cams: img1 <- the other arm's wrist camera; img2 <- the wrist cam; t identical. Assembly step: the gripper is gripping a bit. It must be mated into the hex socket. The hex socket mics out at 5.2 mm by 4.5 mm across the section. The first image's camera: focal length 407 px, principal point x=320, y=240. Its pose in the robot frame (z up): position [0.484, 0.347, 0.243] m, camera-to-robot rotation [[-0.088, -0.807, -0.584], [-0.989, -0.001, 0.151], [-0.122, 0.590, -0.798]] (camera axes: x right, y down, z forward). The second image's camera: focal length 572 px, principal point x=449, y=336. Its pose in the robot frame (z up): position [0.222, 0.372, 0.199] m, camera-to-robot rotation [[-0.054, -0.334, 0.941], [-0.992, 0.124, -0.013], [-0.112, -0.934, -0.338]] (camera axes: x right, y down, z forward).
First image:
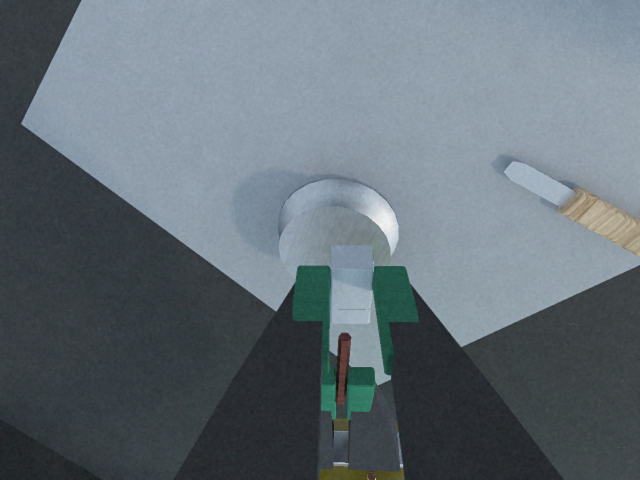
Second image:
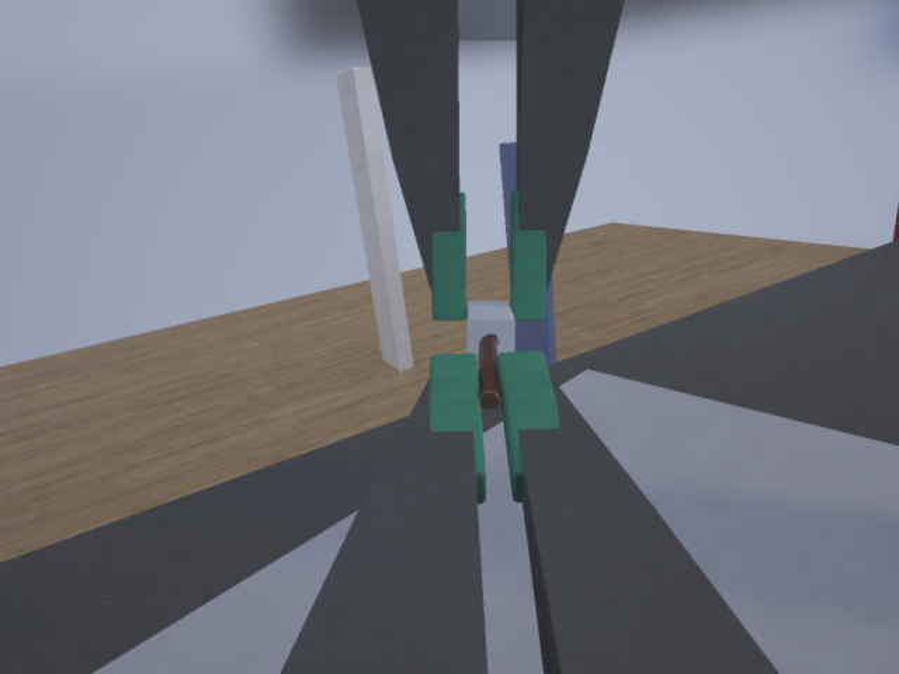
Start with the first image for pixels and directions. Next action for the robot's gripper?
Move the bit 1.3 mm to the right and 3.0 mm away from the viewer. Then push it straight in.
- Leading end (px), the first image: x=344, y=336
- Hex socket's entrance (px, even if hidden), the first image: x=349, y=310
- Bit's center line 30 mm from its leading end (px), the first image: x=341, y=387
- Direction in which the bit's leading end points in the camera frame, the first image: [0.02, -0.83, -0.55]
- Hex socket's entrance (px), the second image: x=491, y=341
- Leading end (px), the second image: x=487, y=343
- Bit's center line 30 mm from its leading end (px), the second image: x=489, y=384
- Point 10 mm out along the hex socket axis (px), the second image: x=492, y=352
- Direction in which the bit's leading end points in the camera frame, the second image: [0.05, -0.30, 0.95]
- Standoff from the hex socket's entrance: 10.1 mm
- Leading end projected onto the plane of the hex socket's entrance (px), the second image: x=486, y=332
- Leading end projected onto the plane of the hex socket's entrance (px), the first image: x=345, y=316
